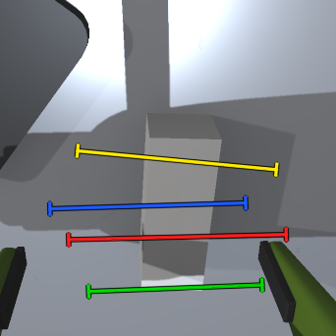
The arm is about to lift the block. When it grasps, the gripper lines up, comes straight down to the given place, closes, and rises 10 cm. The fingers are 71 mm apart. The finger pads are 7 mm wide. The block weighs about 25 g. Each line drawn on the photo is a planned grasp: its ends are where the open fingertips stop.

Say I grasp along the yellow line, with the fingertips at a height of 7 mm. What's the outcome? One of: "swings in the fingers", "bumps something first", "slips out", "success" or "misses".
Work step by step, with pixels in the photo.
Open fingertips: [77, 150] and [276, 169]
Way in: clear.
The fingers overlap it by 12 mm from their tips.
Width at the pads: 22 mm
Once gripped, the pads press on it head-on.
Weight: about 25 g
Center of mass: [174, 203], 17 mm horizontally from the middle of where it's gripped
The pads can hold that.
Answer: success
